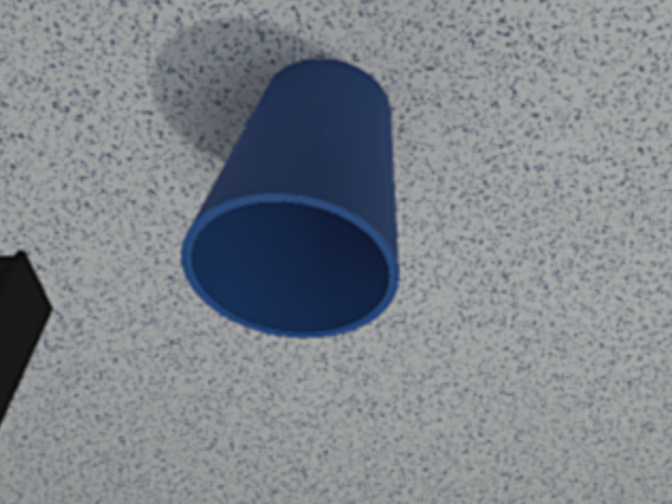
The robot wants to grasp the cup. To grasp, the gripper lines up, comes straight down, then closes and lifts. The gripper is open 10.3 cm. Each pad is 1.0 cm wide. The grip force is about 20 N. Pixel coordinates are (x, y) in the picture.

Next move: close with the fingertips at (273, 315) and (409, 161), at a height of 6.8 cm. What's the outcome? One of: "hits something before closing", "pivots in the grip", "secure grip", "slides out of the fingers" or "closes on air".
secure grip
